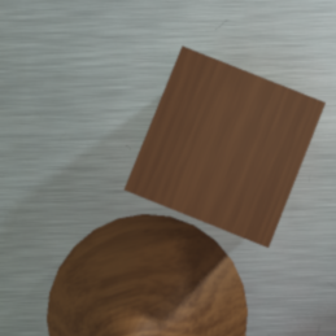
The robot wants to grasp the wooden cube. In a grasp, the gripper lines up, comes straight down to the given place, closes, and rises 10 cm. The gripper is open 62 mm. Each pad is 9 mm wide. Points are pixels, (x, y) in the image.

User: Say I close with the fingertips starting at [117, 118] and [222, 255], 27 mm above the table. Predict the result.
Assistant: It slips out as the fingers close.
